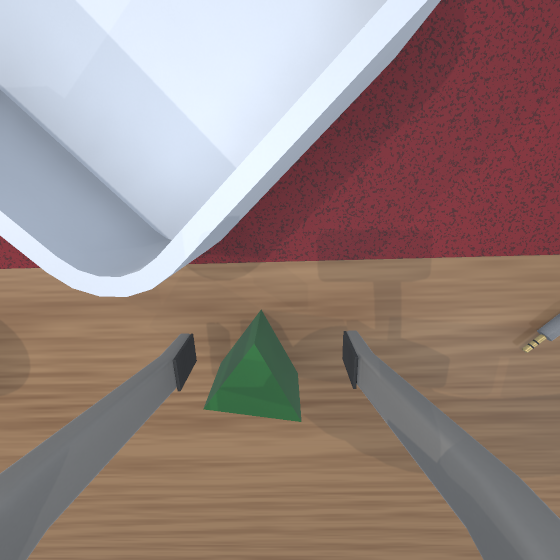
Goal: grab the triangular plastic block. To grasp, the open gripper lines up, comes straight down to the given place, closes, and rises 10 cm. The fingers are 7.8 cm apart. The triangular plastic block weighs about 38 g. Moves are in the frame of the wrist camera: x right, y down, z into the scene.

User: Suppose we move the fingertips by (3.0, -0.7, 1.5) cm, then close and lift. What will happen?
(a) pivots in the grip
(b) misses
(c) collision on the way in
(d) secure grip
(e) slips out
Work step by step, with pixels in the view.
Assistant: Open fingertips: (254, 328) and (389, 326)
Their height above the table: 0.9 cm
Way in: a finger hits the triangular plastic block at (246, 373).
Answer: c

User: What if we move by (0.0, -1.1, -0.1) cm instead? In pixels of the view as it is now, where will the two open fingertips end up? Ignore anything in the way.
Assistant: (194, 327) and (343, 325)

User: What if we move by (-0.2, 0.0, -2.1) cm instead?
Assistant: (175, 358) and (348, 355)

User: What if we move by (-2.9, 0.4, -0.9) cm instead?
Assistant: (131, 360) and (287, 357)

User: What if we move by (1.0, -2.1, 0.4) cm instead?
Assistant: (215, 306) and (360, 304)

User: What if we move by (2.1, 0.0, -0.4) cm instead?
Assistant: (233, 349) and (385, 346)

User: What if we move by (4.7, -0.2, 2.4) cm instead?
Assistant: (282, 334) and (409, 332)
